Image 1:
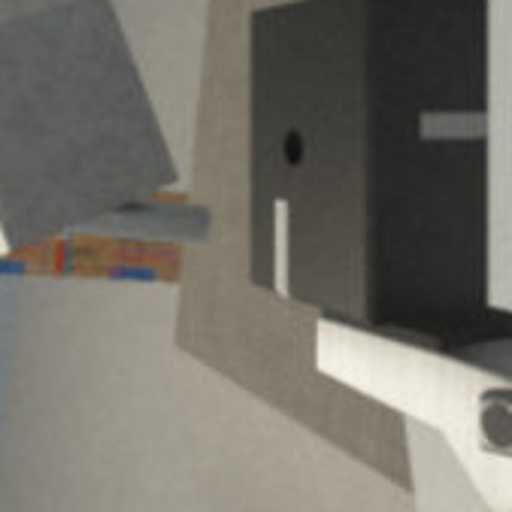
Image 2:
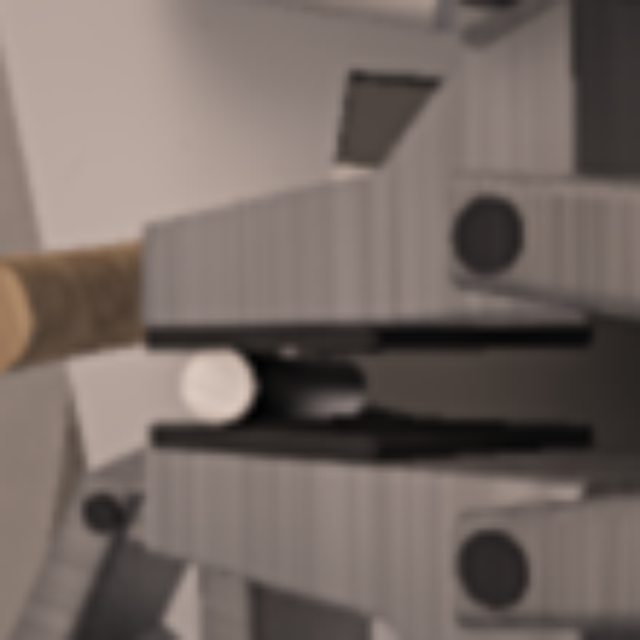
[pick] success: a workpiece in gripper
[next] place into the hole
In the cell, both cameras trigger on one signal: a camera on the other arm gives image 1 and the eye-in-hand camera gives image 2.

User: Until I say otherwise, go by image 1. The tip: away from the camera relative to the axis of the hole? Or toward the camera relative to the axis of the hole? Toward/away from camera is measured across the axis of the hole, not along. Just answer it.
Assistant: toward

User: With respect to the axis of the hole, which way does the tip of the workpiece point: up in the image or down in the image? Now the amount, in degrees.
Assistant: down, 8 degrees

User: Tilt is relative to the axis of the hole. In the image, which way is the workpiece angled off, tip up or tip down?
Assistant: Tip down

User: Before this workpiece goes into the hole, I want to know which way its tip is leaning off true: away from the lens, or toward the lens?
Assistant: Toward the lens

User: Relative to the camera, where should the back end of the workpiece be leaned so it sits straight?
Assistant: Toward the camera
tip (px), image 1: (203, 225)
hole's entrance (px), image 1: (293, 147)
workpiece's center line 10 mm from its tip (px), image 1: (125, 217)
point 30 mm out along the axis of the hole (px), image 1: (97, 150)
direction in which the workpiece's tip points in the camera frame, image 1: [0.97, 0.13, 0.22]
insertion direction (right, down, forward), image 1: [0.93, 0.00, 0.36]
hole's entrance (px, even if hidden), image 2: (558, 253)
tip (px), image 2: (337, 386)
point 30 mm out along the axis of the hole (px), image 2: (416, 275)
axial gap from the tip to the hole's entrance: 20.1 mm
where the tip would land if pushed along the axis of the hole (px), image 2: (434, 362)
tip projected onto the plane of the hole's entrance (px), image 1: (340, 219)
